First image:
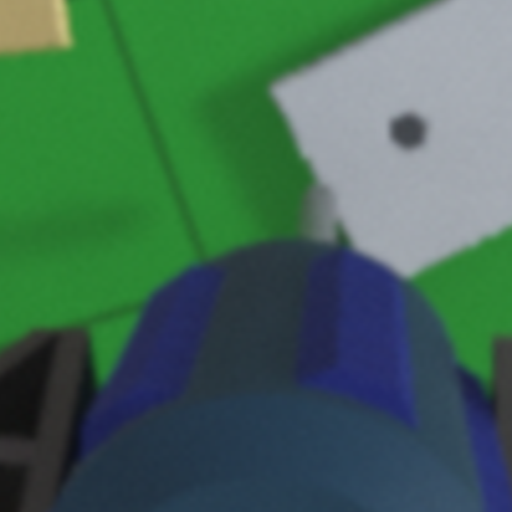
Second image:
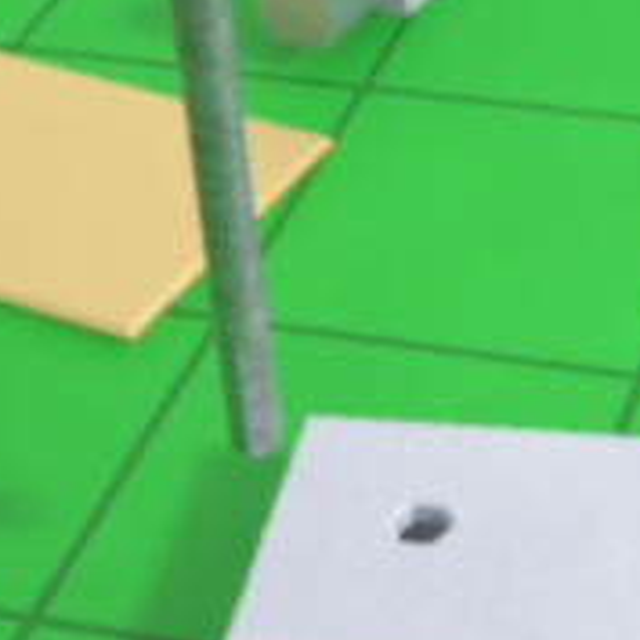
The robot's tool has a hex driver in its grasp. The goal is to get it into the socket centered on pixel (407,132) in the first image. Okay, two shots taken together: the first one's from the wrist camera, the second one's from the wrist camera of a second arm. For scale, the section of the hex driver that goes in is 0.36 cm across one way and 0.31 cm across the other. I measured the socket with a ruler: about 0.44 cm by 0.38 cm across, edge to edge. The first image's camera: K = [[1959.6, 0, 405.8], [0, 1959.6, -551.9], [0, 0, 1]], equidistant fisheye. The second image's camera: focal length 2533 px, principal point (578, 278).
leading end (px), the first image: (320, 197)
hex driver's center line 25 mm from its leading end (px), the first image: (315, 241)
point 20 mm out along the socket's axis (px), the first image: (408, 160)
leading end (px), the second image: (256, 442)
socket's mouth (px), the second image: (421, 522)
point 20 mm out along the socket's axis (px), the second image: (396, 295)
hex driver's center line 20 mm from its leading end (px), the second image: (225, 205)
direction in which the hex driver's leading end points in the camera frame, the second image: [0.02, 0.80, 0.60]
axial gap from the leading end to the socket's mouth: 7 mm
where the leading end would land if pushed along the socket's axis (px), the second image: (269, 522)
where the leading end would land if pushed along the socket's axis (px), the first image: (323, 186)

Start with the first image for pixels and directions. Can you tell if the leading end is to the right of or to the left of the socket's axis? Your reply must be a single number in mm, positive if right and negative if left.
-9

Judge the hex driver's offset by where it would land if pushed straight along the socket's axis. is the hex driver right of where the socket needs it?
no

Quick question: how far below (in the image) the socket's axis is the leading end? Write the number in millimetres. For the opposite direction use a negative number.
6

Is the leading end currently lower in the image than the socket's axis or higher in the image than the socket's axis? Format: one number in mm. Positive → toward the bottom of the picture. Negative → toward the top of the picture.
6

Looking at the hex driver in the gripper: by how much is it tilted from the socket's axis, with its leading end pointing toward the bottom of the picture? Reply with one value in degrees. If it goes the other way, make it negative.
1

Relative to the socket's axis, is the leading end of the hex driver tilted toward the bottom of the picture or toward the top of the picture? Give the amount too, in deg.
1 degree down

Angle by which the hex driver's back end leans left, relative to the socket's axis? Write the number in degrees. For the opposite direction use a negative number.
-1

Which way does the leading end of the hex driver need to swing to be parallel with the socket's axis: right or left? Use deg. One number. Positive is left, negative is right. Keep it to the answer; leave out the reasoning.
-1
